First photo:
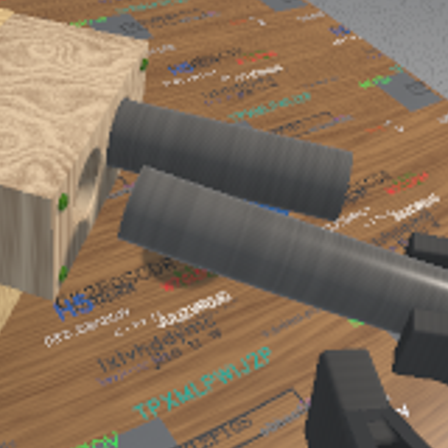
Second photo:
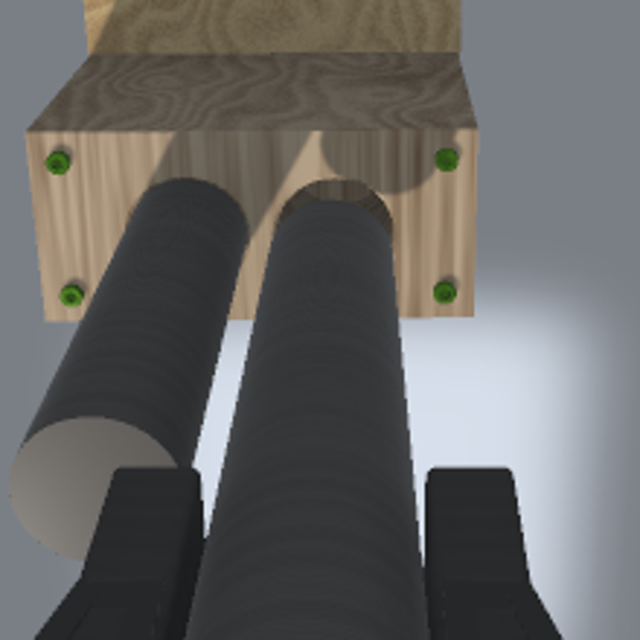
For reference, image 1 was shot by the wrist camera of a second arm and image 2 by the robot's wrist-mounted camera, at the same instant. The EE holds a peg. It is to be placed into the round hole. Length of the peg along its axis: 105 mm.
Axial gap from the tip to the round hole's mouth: 12.5 mm
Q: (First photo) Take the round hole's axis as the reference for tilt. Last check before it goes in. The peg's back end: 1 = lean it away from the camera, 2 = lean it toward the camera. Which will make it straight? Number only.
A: 2
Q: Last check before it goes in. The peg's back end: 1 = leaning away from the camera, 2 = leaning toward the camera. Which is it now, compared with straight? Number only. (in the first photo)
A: 1
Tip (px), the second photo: x=330, y=259
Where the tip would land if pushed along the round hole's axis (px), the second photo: x=333, y=226
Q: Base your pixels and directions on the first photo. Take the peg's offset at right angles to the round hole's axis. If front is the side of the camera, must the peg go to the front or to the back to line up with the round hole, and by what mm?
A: To the front, 1.3 mm.
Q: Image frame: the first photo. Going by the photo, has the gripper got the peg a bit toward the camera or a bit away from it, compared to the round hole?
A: A bit away from the camera, 1.3 mm.
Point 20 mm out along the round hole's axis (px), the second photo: x=331, y=288
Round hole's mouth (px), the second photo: x=335, y=234
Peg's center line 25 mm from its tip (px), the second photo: x=327, y=321
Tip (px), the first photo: x=131, y=202
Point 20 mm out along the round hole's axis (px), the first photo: x=158, y=206
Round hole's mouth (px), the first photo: x=87, y=187
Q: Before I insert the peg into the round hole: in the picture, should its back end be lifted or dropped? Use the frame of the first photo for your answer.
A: Lifted
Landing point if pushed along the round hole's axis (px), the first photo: x=88, y=190
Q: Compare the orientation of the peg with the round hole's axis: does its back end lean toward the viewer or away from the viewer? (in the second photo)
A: Toward
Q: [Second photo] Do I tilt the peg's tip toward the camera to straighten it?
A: Yes.
